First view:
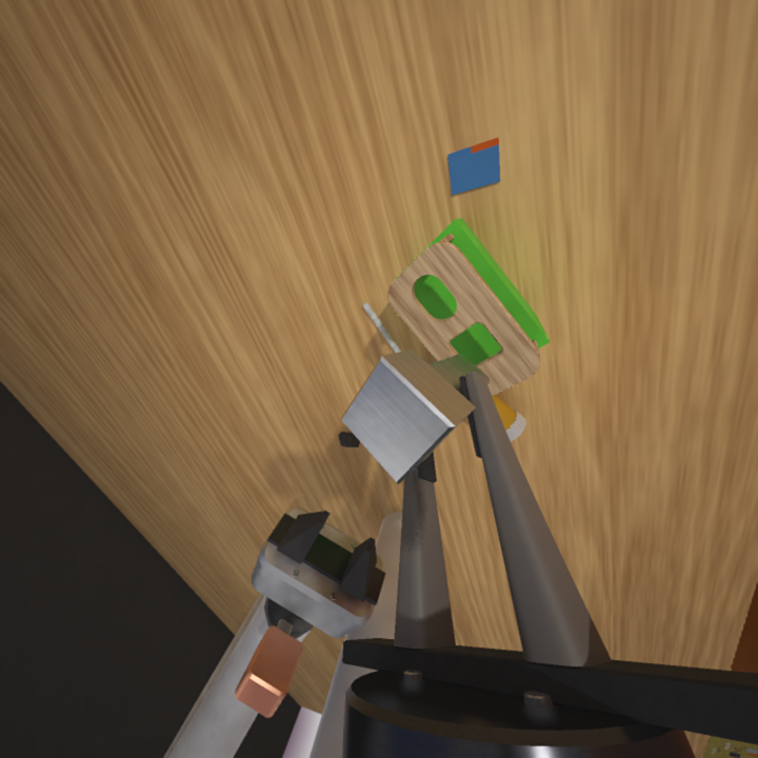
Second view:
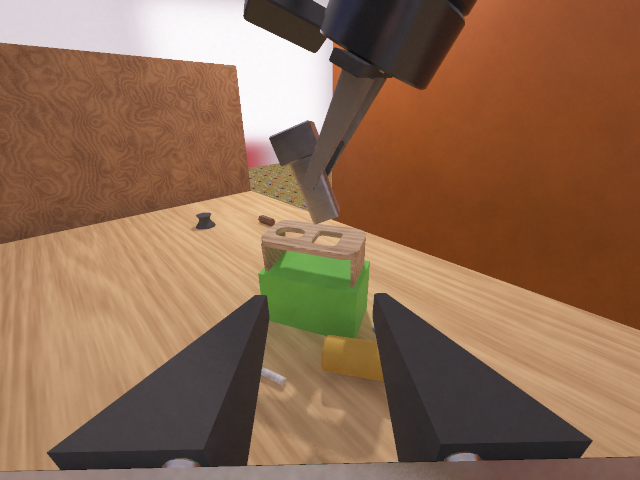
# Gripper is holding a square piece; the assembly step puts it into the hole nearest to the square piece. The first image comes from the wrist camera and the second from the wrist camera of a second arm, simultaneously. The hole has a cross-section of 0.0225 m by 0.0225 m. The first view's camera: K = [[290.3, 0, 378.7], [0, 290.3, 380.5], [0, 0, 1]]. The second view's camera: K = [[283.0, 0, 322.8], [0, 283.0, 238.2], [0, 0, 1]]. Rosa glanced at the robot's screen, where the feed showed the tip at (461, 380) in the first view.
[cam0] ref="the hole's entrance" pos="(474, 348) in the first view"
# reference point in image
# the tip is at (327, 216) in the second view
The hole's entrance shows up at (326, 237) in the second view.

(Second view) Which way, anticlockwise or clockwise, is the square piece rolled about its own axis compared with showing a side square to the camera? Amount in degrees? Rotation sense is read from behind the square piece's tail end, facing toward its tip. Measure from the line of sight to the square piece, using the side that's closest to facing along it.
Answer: 10° clockwise
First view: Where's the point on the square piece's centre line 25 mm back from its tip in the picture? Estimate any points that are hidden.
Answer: (443, 391)
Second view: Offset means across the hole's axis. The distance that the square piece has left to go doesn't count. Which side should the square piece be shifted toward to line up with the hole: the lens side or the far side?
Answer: the far side
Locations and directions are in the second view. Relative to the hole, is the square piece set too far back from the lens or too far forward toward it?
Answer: Too far forward toward the lens, 9 mm.
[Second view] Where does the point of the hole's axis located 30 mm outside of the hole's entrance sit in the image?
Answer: (325, 205)
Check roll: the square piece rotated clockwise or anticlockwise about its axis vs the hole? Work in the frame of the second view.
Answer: anticlockwise
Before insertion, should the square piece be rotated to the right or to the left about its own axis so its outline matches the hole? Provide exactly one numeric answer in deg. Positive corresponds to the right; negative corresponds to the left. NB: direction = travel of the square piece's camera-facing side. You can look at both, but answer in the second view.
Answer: -17
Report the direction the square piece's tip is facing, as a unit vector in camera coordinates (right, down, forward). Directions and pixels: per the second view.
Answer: [0.36, 0.88, 0.30]
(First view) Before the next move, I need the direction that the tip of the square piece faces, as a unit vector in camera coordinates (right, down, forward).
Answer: [0.56, -0.19, 0.81]
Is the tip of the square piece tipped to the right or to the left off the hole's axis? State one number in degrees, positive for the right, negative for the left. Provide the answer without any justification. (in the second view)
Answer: +19
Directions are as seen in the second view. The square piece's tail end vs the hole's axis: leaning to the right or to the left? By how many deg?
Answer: 19° left
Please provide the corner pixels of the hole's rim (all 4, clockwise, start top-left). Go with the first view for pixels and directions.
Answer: (446, 344), (479, 321), (504, 352), (470, 372)
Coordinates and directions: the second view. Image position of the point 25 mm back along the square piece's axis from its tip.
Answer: (315, 187)
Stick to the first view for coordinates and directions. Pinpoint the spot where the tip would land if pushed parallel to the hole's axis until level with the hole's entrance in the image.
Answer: (467, 360)
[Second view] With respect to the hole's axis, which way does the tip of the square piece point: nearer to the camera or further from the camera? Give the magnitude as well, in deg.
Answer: 10° nearer
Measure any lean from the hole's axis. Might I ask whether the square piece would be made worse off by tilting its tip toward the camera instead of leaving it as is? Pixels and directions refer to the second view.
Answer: Yes
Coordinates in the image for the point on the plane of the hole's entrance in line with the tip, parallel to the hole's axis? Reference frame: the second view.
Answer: (328, 242)
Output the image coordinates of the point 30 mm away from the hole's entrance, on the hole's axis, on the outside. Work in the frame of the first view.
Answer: (468, 374)
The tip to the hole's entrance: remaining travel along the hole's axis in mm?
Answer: 24 mm
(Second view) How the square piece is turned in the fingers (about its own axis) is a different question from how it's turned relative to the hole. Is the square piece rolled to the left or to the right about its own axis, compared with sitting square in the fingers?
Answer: right
